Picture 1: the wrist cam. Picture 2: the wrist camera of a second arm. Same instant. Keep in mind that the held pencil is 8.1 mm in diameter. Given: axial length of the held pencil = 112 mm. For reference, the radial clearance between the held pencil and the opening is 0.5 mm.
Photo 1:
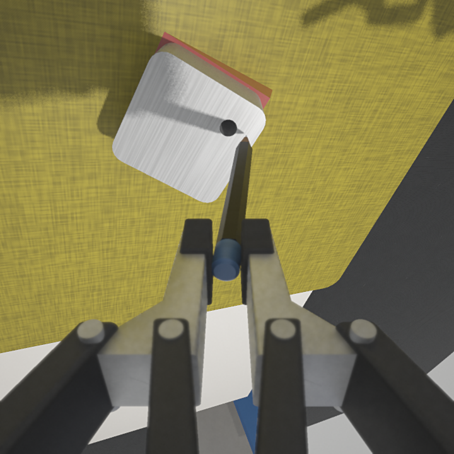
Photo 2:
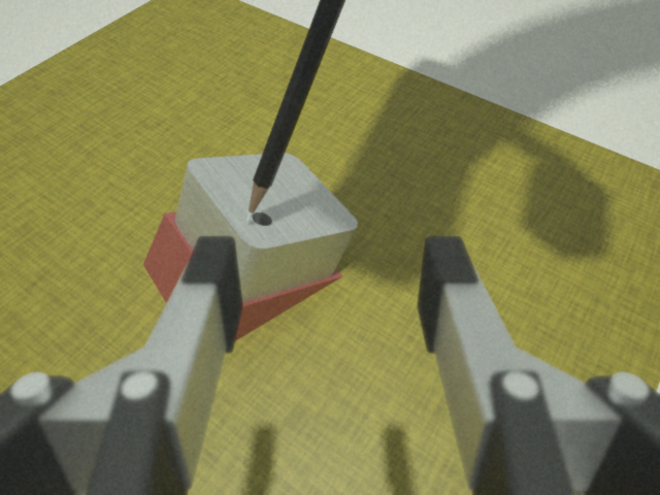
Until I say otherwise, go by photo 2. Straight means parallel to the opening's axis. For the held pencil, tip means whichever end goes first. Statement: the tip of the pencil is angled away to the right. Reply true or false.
false

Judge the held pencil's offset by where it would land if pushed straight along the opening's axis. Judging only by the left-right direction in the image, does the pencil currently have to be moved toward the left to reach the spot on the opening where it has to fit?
No

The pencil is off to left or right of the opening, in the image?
Left

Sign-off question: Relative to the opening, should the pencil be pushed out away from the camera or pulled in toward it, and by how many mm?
Out away from the camera, 8.1 mm

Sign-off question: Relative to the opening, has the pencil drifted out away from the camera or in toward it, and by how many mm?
In toward the camera, 8.1 mm

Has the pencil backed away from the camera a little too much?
No

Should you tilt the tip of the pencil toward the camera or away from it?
away
